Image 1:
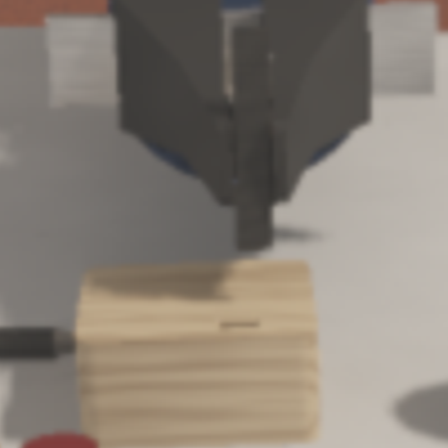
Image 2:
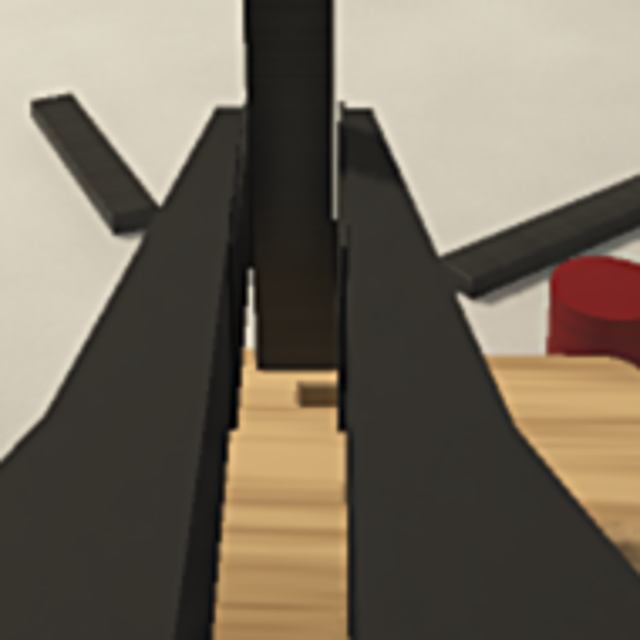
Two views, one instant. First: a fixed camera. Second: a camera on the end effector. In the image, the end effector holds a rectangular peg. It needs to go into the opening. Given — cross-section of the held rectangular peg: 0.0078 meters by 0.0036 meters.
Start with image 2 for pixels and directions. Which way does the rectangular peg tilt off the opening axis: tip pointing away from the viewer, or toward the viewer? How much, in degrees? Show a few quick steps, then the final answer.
If it were straight, the rectangular peg would be seen about 56° from end-on
It's seen about 46° from end-on
Its back end leans 56 - 46 = 10° toward the viewer, so its tip points away from the viewer
So: away, 10°
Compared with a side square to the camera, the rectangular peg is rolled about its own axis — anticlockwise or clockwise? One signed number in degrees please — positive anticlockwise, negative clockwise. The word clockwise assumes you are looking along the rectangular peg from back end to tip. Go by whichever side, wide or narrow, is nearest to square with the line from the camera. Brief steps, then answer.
Across its tip, its midline runs from (256, 359) to (336, 360)
Square to the camera, that would run from (256, 360) to (336, 359)
So it's rolled about 2° clockwise
So: -2
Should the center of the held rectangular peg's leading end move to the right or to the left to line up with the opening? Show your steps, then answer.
Tip at (296, 360), opening at (337, 394)
Gap along the axis ≈ 12.0 mm
Pushed straight in, it lands at (296, 465)
Its miss has a component of 41.0 px to the left
Scale that way ≈ 9.86 px/mm
Offset = 41.0 / 9.86 = 4.2 mm
So: right
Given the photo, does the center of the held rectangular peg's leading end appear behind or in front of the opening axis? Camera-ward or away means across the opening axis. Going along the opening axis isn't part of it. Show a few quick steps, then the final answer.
Image 2: tip at (296, 360), opening at (337, 394)
Image 1: tip at (254, 248), opening at (237, 323)
Let g be the gap along the axis, d the offset away from image 2's camera, and s the offset to the right in image 2
s ≈ -4.2 mm
In image 2 it looks 3.0 mm out along the axis: 0.82 g + 0.58 d + 0.01 s = 3.0
In image 1 it looks 15.2 mm out along the axis: 0.94 g - 0.34 d = 15.2
Solving: g = 12.0 mm, d = -11.7 mm
So: in front
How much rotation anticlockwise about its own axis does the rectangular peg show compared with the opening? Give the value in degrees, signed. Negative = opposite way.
0
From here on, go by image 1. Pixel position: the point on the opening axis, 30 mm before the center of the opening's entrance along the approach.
(232, 180)
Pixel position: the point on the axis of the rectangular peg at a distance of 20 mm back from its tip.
(252, 150)
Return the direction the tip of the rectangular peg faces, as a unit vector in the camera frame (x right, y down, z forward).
[0.01, 0.96, 0.27]
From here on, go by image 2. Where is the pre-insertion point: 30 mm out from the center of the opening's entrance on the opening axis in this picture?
(340, 135)
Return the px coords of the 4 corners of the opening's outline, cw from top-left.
(299, 382), (375, 383), (376, 406), (298, 404)
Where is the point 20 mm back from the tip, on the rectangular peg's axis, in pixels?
(292, 193)
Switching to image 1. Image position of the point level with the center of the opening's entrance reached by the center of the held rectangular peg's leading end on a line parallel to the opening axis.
(256, 303)
